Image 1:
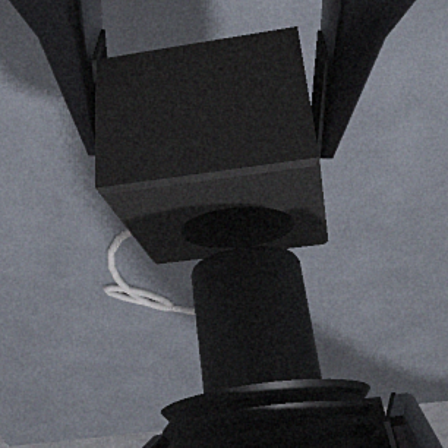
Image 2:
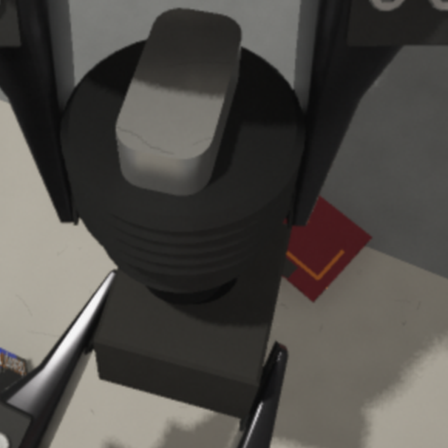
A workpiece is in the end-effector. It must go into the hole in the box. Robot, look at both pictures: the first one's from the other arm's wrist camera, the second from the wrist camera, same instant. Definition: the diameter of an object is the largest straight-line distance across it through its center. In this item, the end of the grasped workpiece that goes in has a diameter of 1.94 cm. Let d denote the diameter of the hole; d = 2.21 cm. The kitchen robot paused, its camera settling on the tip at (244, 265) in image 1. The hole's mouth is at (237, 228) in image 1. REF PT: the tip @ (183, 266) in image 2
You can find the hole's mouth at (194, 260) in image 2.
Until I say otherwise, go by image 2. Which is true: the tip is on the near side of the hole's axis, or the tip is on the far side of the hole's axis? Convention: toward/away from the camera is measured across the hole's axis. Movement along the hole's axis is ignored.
near side
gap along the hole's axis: 9.4 mm
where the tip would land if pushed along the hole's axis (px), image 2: (181, 284)
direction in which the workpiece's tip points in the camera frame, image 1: [-0.09, -0.85, 0.52]
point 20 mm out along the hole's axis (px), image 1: (247, 335)
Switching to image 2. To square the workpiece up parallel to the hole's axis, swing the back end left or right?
right
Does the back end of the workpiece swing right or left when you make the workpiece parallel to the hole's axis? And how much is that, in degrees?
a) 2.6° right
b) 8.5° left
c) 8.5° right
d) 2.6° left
a
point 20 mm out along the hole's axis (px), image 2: (199, 217)
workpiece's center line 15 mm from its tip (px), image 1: (257, 351)
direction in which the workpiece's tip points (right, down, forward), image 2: [0.06, 0.53, 0.85]
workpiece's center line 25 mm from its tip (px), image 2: (182, 207)
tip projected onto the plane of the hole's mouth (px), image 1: (239, 215)
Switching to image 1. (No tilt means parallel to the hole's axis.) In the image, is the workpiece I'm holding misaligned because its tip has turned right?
No
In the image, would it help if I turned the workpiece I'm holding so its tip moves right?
Yes
